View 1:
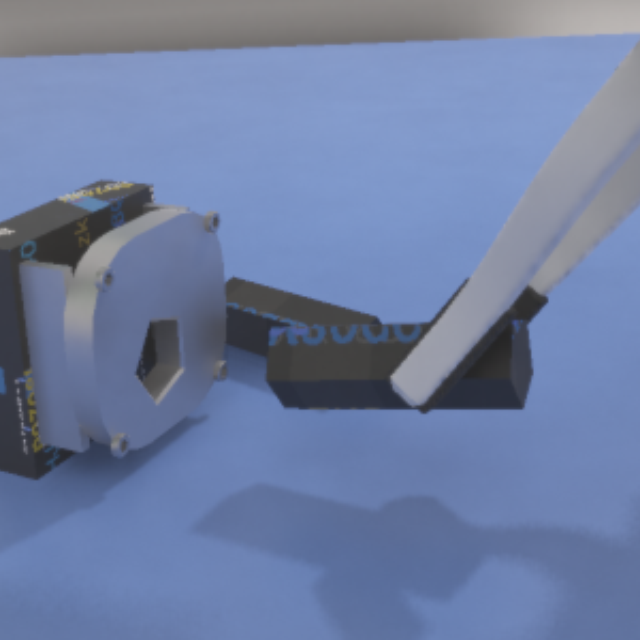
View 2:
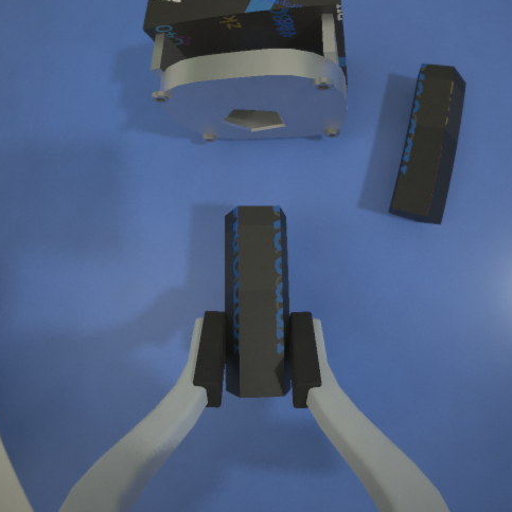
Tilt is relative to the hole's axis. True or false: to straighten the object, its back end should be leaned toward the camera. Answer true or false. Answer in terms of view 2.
false
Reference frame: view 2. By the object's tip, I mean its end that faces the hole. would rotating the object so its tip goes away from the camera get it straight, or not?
no
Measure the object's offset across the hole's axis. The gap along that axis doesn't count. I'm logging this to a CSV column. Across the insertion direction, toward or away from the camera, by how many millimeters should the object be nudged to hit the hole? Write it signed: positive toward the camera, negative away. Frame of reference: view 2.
-2.9
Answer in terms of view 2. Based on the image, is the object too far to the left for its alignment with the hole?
No
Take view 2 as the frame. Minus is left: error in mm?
1.8 mm
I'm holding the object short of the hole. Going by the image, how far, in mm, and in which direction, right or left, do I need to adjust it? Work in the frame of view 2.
1.8 mm, left
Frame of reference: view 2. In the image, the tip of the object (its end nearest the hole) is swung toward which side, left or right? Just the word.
left
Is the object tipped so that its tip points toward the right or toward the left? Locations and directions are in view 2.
Its tip points toward the left.
